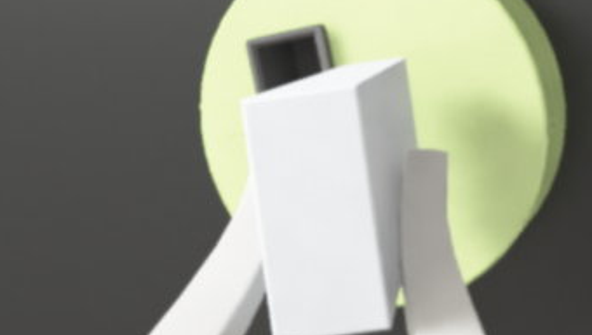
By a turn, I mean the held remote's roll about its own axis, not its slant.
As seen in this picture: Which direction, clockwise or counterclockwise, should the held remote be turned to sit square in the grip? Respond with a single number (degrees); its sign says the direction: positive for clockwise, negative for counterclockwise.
9
